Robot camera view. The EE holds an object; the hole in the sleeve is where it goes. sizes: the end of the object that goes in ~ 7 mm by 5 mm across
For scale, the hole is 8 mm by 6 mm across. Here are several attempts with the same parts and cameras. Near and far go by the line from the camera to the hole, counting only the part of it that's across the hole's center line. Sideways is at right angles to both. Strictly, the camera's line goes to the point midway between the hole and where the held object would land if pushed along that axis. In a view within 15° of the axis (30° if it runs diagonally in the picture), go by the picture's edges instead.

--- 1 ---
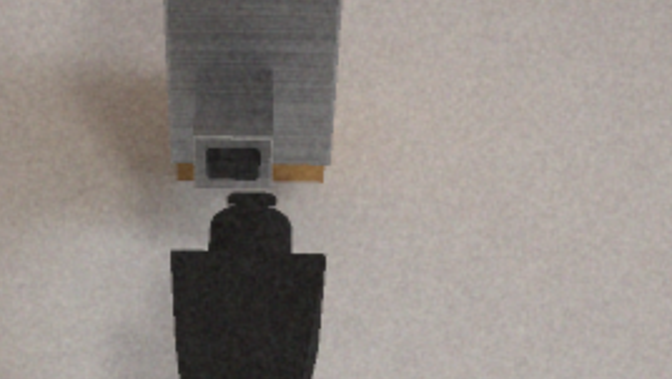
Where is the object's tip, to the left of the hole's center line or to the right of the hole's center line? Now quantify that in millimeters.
3 mm right
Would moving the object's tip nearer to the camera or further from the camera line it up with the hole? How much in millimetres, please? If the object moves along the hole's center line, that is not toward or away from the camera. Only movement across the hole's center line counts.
2 mm nearer
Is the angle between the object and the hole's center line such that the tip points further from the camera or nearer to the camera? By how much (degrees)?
1° nearer
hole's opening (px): (233, 164)
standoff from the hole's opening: 6 mm

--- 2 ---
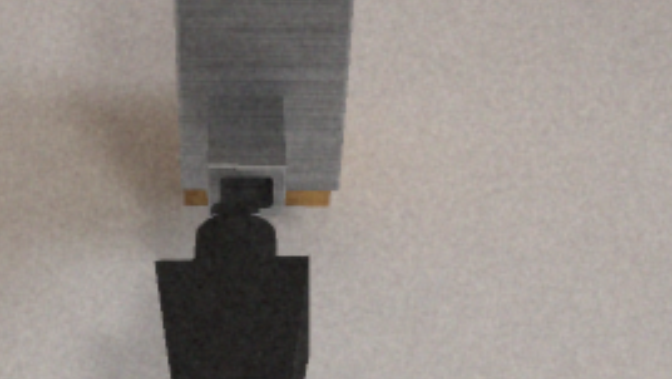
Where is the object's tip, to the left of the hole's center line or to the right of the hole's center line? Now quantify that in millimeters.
2 mm left
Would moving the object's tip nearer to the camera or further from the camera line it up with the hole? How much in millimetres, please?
0 mm
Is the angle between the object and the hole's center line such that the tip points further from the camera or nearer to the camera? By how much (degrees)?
0°
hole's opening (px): (246, 192)
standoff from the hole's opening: 5 mm

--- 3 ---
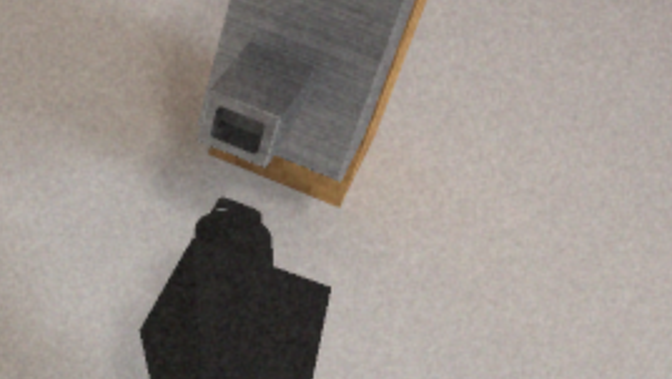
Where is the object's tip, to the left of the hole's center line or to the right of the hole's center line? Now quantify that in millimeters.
6 mm right
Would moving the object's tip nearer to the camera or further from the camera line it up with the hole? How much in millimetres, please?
4 mm nearer
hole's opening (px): (237, 130)
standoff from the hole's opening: 13 mm

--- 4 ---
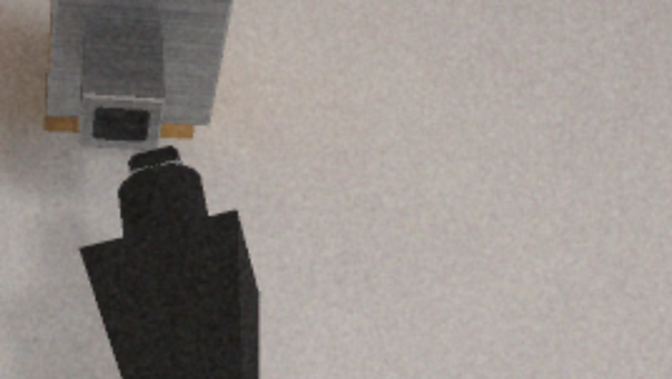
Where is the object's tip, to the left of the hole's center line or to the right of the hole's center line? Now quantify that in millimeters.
5 mm right
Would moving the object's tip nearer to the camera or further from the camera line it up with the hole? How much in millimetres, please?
0 mm
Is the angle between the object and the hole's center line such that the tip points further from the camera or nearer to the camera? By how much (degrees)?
5° nearer
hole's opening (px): (121, 124)
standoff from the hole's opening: 7 mm

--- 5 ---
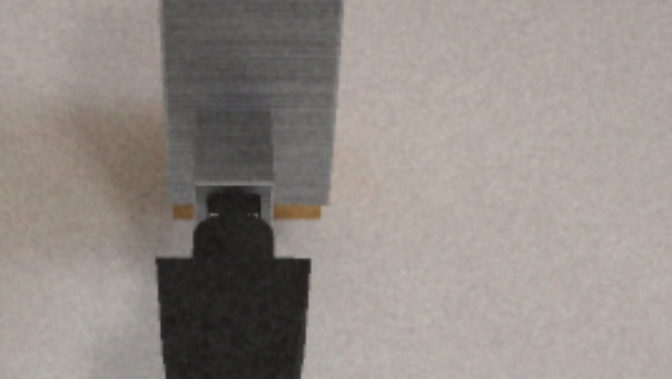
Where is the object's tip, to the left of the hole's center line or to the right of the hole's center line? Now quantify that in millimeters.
0 mm
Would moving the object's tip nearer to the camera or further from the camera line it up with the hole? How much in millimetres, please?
0 mm
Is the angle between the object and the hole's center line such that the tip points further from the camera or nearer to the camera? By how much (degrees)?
0°
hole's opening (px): (233, 209)
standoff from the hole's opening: 1 mm

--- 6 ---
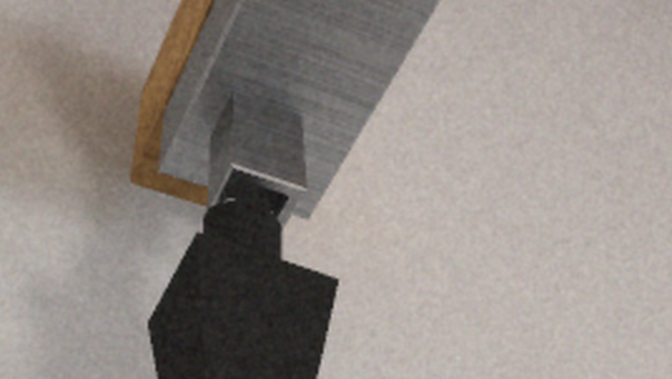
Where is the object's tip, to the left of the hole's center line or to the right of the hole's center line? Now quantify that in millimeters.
2 mm left
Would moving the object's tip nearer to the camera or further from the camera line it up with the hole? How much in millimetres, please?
0 mm
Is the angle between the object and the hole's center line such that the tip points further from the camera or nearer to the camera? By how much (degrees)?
1° nearer
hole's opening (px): (256, 202)
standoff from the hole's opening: 0 mm

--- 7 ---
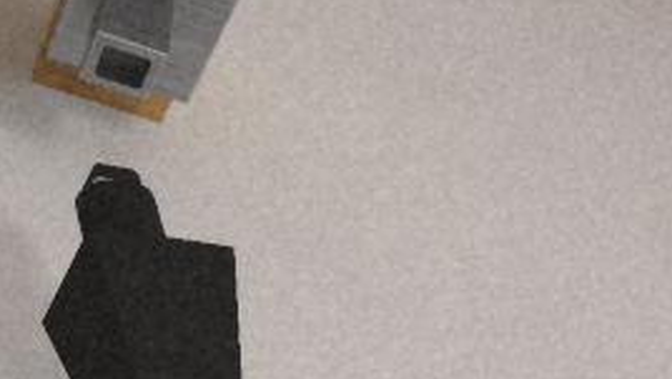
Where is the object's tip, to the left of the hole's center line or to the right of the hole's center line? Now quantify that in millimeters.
0 mm
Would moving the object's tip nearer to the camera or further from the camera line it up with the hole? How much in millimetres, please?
1 mm nearer
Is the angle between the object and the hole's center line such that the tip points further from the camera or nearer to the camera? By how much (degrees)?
5° nearer
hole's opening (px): (122, 67)
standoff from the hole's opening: 27 mm

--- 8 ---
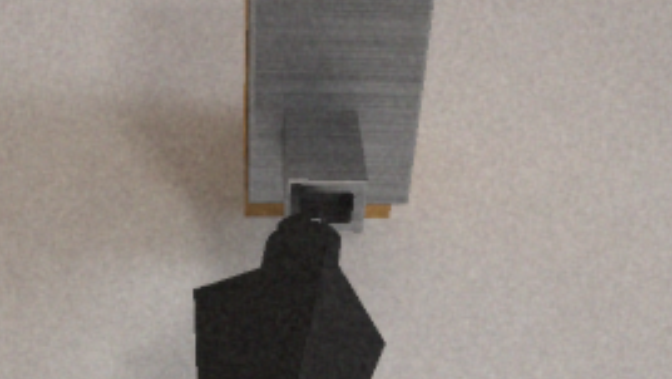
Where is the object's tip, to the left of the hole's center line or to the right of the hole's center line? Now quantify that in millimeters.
3 mm left
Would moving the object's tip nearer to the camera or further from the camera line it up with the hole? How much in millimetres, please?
0 mm
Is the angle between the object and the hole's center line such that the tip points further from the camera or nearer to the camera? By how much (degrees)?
2° further
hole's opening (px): (326, 207)
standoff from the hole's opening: 3 mm
